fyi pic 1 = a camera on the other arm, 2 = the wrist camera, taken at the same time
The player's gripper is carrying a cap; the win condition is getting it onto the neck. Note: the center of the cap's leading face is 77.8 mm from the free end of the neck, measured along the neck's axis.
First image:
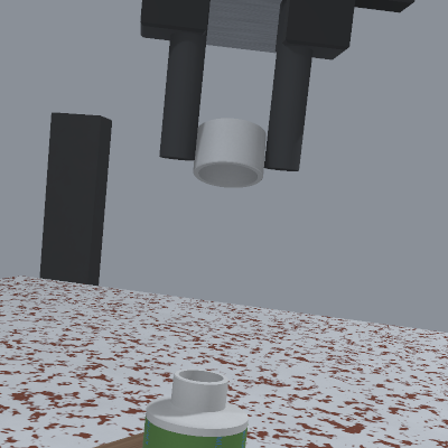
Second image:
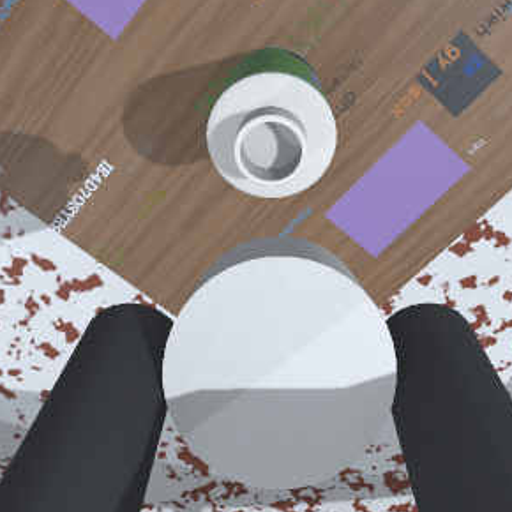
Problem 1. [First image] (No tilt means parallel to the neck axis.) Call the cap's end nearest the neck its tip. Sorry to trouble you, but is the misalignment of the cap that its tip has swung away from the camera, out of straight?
No
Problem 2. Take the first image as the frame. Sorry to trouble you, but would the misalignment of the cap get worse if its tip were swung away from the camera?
No
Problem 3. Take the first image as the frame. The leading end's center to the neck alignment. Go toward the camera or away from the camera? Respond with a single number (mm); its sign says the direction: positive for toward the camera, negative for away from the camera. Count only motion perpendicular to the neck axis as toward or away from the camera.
-1.6
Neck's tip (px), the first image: (201, 376)
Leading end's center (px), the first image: (228, 175)
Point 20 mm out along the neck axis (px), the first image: (206, 325)
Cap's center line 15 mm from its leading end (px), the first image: (231, 138)
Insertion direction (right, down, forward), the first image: [-0.10, 0.99, 0.12]
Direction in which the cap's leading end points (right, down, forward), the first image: [-0.09, 0.98, -0.20]
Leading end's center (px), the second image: (278, 326)
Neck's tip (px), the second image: (270, 152)
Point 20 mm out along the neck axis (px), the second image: (269, 176)
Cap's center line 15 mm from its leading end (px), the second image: (279, 367)
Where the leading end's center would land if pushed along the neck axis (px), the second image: (278, 158)
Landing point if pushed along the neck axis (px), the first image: (207, 377)
